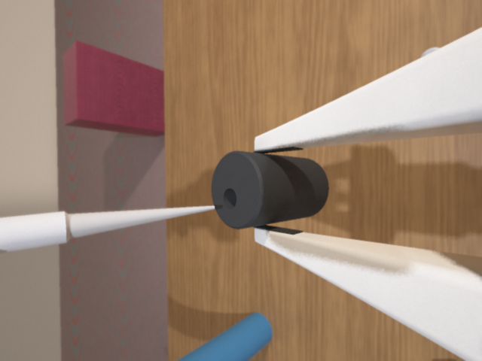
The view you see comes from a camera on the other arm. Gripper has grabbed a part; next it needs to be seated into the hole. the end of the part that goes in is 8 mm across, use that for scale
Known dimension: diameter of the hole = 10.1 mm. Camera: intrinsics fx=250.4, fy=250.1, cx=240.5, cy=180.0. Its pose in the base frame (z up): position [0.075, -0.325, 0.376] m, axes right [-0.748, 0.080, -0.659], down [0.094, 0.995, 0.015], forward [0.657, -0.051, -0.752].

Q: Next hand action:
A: Swing the part's rear end 2° toward the top of the picture and 5° nearer to the camera, pivoting on its tip. Move the part 0.004 m toward the top of the picture. Then slide it straight in.

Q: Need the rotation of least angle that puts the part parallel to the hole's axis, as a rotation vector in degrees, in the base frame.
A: [2, -5, 0]

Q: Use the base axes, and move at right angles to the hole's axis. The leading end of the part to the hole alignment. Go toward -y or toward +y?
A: -y

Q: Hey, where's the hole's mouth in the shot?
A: (229, 198)

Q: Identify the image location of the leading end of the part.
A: (213, 207)

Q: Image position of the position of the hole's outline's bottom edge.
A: (230, 209)

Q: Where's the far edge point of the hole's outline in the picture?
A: (223, 199)

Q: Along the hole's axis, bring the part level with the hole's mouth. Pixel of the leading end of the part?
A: (230, 206)

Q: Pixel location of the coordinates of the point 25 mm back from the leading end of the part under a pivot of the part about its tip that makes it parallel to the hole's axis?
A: (161, 212)

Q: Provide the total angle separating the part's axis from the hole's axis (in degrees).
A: 5°
